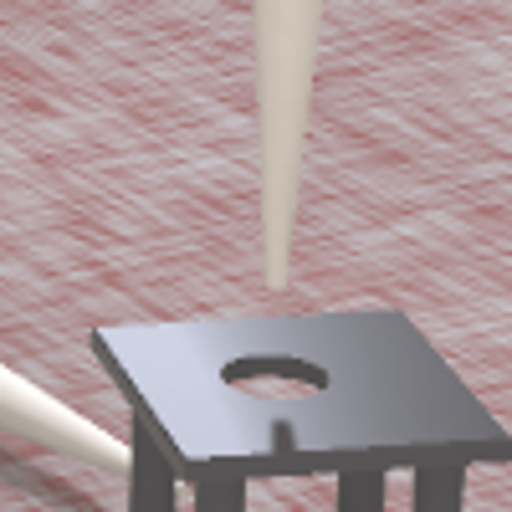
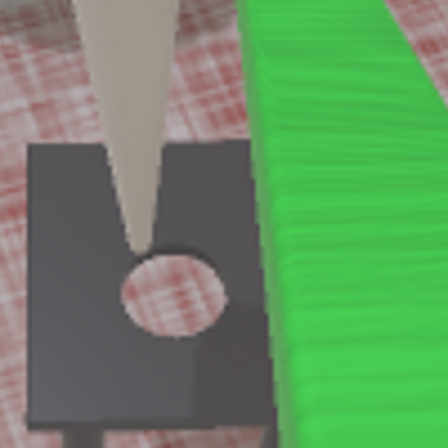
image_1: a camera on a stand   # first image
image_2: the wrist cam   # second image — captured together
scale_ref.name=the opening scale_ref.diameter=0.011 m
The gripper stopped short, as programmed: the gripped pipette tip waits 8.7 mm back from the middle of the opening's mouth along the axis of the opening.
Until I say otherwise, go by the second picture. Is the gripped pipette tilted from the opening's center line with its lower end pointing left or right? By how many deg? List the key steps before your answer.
Lower end at [140, 244]
30 mm back along its center line: [130, 74]
If it were straight, that would be at [145, 80]
The difference has a component of 15.3 px left
At about 11.9 px/mm, that's 15.3 / 11.9 = 1.3 mm
Its rear end leans asin(1.3 / 30) = 2° that way, so its lower end points right
Answer: right, 2°
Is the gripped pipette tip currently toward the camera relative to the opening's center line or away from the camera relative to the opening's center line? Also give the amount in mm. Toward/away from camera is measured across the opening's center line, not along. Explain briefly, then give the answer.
The second picture: lower end at [140, 244], opening at [174, 289]
The first picture: lower end at [275, 284], opening at [275, 376]
Let g be the gap along the axis, d the offset away from the second picture's camera, and s the offset to the right in the second picture
s ≈ -3.7 mm
In the second picture it looks 4.3 mm out along the axis: 0.44 g + 0.9 d + 0.02 s = 4.3
In the first picture it looks 9.5 mm out along the axis: 0.91 g + 0.1 d - 0.4 s = 9.5
Solving: g = 8.7 mm, d = 0.6 mm
Answer: away, 0.6 mm
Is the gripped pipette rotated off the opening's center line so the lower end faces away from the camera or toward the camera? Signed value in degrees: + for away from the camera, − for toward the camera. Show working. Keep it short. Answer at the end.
Lower end at [140, 244]
30 mm back along its center line: [130, 74]
If it were straight, that would be at [145, 80]
The difference has a component of 5.1 px away from the camera
At about 9.83 px/mm, that's 5.1 / 9.83 = 0.5 mm
Its rear end leans asin(0.5 / 30) = 1° that way, so its lower end points toward the camera
Answer: -1
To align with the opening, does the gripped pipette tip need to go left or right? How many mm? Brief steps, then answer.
Lower end at [140, 244], opening at [174, 289]
Gap along the axis ≈ 8.7 mm
Pushed straight in, it lands at [139, 283]
Its miss has a component of 35.5 px left
Scale that way ≈ 9.68 px/mm
Offset = 35.5 / 9.68 = 3.7 mm
Answer: right, 3.7 mm
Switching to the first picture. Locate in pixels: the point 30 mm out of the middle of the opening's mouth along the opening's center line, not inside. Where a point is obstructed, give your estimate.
[284, 105]
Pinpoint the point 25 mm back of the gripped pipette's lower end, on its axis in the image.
[285, 55]
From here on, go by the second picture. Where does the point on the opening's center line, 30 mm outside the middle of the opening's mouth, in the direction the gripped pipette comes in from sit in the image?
[185, 141]
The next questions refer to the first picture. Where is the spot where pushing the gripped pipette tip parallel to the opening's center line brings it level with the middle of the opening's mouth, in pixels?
[272, 361]
